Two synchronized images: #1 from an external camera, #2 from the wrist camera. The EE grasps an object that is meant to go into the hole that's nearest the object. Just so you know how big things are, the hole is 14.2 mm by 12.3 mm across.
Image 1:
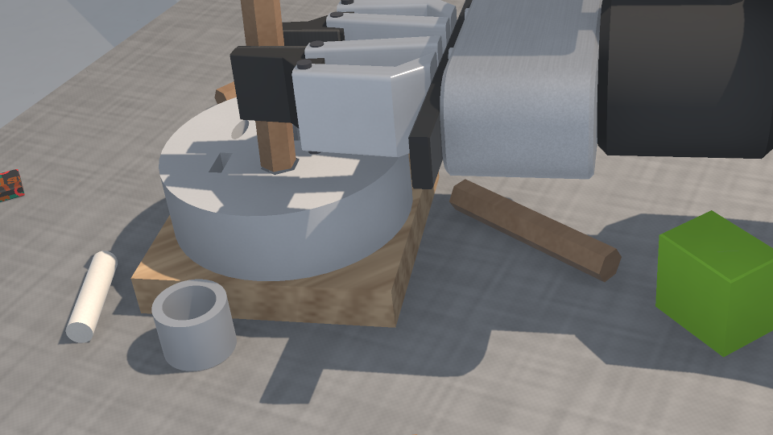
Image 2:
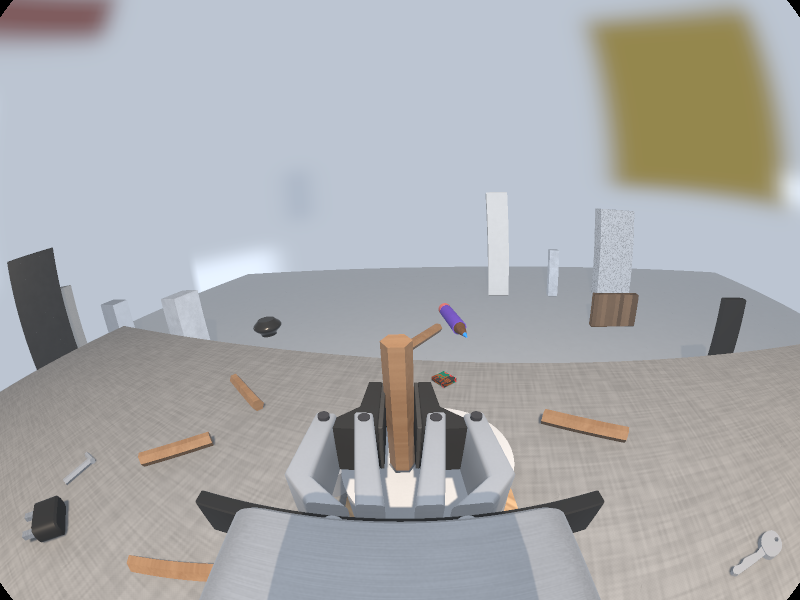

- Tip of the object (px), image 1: (278, 162)
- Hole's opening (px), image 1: (280, 164)
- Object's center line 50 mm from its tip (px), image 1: (263, 31)
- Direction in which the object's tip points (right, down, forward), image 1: [0.04, 0.84, 0.55]
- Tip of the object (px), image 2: (402, 462)
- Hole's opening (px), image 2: (402, 463)
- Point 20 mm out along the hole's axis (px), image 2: (399, 436)
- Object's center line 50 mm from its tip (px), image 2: (398, 386)
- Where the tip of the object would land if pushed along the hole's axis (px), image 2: (402, 463)
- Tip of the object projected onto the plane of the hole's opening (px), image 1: (278, 164)
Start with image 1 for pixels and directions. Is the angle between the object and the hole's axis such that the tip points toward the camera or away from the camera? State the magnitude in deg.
Toward, 1.0 degrees
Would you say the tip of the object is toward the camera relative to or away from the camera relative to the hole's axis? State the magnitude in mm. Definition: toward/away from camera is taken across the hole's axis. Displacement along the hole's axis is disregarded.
Away, 0.2 mm
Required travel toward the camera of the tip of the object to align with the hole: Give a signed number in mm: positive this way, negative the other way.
0.2
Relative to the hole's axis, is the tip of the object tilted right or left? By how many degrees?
Left, 3.3 degrees
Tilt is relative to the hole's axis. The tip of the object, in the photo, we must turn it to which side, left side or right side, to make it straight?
right
